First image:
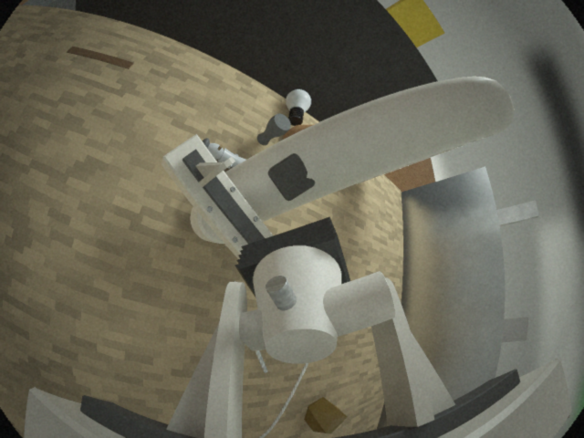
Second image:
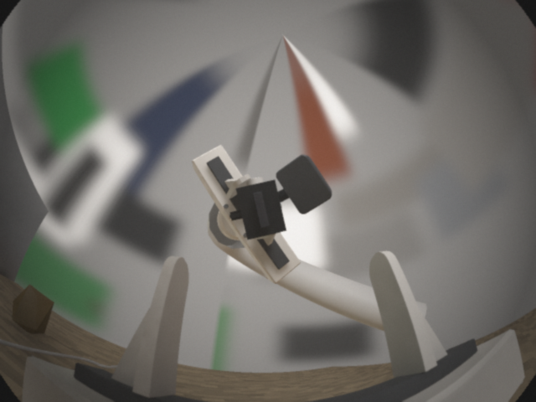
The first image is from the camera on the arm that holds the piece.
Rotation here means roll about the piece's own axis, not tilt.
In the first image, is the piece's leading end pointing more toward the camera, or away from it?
Away
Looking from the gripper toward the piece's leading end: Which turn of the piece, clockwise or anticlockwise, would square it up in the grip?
Clockwise
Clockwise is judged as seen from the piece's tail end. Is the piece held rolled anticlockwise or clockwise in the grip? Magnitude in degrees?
21° anticlockwise
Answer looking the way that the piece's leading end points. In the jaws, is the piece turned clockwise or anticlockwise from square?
Anticlockwise
